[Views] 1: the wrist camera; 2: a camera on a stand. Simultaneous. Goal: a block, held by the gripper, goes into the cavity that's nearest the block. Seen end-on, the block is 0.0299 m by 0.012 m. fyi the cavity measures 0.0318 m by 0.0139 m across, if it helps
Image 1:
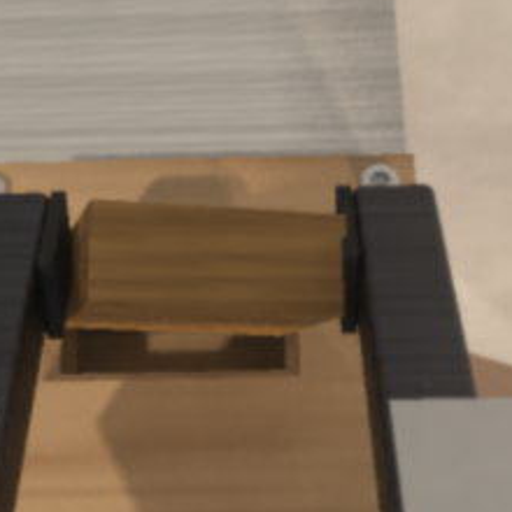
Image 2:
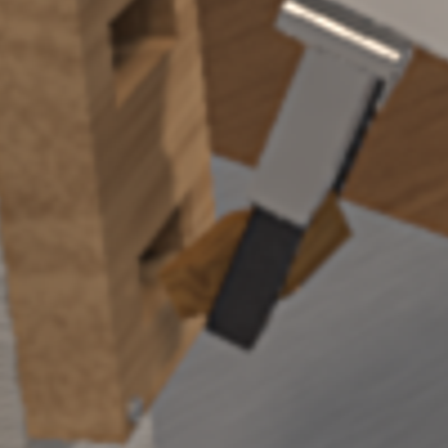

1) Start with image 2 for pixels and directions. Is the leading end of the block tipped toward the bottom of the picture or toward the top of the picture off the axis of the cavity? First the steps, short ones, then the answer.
Leading end at [203, 265]
30 mm back along its center line: [307, 243]
If it were straight, that would be at [331, 273]
The difference has a component of 28.7 px toward the top of the picture
At about 4.52 px/mm, that's 28.7 / 4.52 = 6.3 mm
Its rear end leans asin(6.3 / 30) = 12° that way, so its leading end points toward the bottom of the picture
Answer: Down
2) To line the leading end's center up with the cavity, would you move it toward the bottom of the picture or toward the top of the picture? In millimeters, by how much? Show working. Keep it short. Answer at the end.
Leading end at [203, 265], cavity at [167, 258]
Gap along the axis ≈ 8.6 mm
Pushed straight in, it lands at [167, 263]
Its miss has a component of 5.3 px toward the bottom of the picture
Scale that way ≈ 4.43 px/mm
Offset = 5.3 / 4.43 = 1.2 mm
Answer: Up, 1.2 mm
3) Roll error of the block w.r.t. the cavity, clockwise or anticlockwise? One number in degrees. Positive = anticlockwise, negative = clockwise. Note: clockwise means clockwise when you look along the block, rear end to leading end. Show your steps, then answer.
Across its leading end, its midline runs from [192, 242] to [214, 288]
Matched to the cavity, that would run from [192, 242] to [214, 288]
So it's rolled about 0°
Answer: 0
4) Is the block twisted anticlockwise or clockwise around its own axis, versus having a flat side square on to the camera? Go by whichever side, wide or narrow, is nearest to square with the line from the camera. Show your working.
Across its leading end, its midline runs from [192, 242] to [214, 288]
Square to the camera, that would run from [197, 239] to [208, 291]
So it's rolled about 20° anticlockwise
Answer: Anticlockwise
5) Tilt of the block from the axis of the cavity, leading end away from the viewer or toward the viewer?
Away
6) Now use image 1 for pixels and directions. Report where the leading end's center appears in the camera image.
[173, 287]
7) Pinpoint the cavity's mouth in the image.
[172, 321]
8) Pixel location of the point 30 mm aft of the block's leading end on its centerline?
[217, 259]
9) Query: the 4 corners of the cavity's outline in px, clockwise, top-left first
[62, 280], [283, 276], [285, 364], [57, 368]
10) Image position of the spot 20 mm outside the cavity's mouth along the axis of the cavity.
[162, 252]
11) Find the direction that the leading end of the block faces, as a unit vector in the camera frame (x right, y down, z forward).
[-0.21, 0.12, 0.97]
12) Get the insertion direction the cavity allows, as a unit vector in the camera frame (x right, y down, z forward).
[0.03, 0.48, 0.88]
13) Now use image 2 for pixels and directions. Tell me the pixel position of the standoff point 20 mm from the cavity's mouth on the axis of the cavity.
[252, 263]
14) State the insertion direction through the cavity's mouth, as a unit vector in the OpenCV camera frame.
[-0.98, -0.04, 0.19]
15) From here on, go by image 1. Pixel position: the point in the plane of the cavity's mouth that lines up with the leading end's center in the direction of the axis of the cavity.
[177, 315]
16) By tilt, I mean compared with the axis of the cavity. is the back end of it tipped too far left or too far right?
right
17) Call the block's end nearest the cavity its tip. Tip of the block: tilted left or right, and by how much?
Left by 10°
